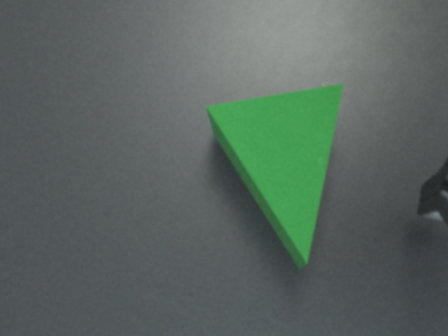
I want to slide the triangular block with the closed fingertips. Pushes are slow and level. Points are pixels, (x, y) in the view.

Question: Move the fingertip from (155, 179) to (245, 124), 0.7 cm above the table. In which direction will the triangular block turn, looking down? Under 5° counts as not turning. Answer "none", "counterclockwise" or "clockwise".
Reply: clockwise

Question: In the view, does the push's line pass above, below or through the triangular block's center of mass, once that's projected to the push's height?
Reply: Above it

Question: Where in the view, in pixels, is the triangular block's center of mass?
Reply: (283, 160)

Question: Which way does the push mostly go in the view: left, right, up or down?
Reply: right
